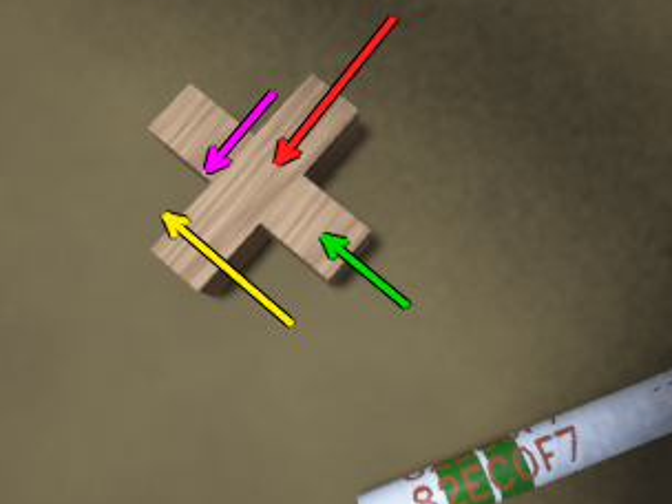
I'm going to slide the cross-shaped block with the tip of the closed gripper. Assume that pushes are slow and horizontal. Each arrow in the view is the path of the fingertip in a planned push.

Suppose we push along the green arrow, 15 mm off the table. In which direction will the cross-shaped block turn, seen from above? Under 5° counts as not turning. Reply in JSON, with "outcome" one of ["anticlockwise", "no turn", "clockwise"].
{"outcome": "no turn"}
